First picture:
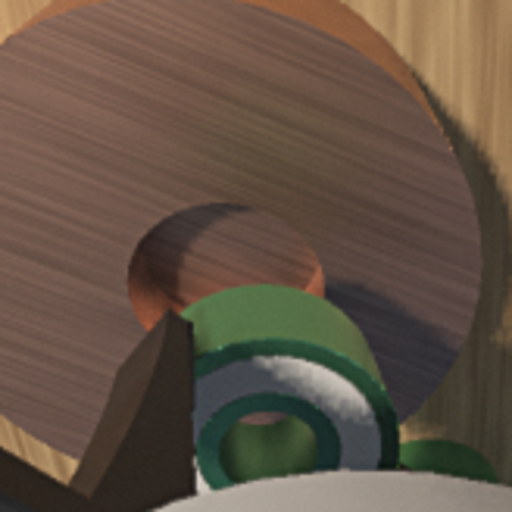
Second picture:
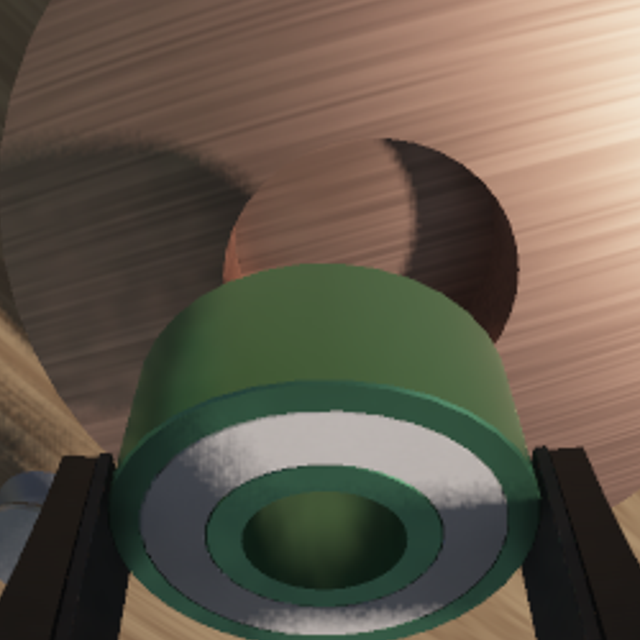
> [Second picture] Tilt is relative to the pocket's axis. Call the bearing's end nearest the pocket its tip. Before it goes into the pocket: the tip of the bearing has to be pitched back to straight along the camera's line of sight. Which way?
Away from the lens
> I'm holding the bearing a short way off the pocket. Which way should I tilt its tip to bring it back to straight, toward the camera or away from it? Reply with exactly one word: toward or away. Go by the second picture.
away
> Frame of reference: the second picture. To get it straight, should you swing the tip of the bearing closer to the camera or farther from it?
farther
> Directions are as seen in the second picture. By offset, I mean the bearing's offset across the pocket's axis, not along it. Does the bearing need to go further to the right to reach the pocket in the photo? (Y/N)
Y
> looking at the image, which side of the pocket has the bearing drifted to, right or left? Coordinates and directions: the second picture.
left
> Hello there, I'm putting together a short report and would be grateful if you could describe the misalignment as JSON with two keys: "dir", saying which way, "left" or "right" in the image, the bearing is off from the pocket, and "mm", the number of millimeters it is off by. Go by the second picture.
{"dir": "left", "mm": 9}
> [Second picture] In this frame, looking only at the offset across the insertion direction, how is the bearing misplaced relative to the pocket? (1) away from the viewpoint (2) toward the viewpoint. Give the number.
1
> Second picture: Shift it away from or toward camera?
Toward
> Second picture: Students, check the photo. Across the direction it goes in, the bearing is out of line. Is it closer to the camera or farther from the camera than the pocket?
Farther
